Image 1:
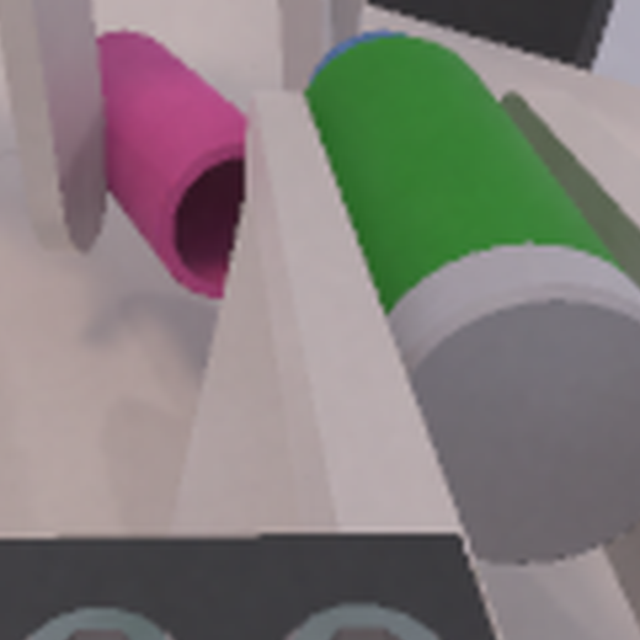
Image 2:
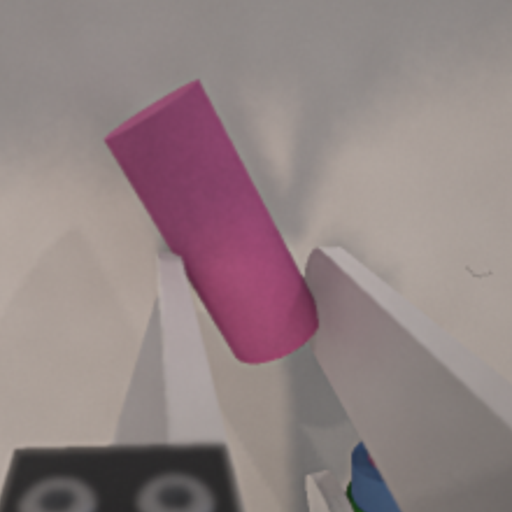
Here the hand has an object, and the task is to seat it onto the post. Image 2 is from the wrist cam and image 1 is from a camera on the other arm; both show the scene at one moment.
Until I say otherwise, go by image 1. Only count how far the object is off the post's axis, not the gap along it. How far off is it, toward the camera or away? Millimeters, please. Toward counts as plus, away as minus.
-15.3 mm

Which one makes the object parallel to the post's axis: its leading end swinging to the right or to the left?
left

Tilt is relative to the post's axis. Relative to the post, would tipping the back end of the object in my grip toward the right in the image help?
Yes

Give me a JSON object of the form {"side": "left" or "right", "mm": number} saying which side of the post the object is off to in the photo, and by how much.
{"side": "left", "mm": 15.8}
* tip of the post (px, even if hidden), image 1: [370, 84]
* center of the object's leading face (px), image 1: [238, 222]
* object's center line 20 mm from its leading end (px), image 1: [180, 160]
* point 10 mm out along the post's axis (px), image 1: [355, 53]
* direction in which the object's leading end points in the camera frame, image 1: [0.29, 0.36, -0.89]
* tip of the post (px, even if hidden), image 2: [387, 433]
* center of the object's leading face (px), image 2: [276, 333]
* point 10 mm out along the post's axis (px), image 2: [381, 382]
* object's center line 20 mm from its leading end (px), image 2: [227, 246]
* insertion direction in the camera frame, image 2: [0.24, 0.90, 0.36]
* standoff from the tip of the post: 13.4 mm
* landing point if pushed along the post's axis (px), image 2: [287, 393]
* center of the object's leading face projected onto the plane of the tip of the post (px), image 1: [246, 277]

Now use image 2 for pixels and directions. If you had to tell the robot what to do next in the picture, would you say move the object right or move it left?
I'd say move it right.

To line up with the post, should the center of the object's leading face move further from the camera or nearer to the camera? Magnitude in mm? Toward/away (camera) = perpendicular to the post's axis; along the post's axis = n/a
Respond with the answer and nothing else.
15.1 mm nearer
